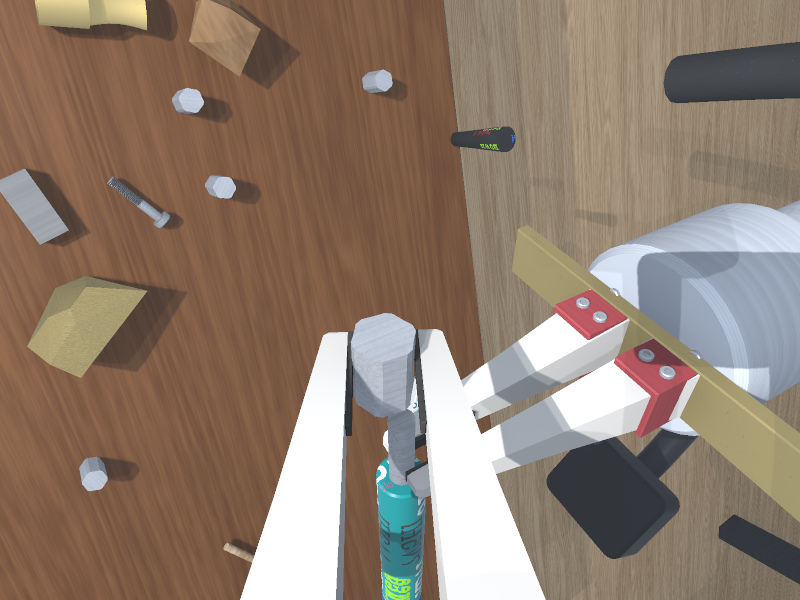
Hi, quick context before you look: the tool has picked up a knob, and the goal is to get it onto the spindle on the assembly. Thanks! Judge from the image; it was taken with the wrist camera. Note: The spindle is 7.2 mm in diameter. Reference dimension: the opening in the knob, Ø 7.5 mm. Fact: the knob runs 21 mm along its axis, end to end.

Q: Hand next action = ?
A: Swing the knob's back end 3° farther from the camera, pivoting on its leading end. Shift the knob 4.3 mm right and 2.7 mm closer to the camera. Then push it straight on.
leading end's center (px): (384, 392)
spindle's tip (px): (401, 419)
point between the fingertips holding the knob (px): (383, 335)
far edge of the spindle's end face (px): (401, 408)
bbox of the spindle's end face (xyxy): [387, 408, 415, 430]
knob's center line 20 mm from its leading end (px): (383, 338)
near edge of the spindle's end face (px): (401, 430)
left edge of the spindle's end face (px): (387, 419)
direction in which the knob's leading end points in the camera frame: [-0.01, 0.73, 0.69]
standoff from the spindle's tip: 7.1 mm
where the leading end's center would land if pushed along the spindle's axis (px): (384, 410)
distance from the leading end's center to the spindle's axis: 5.1 mm
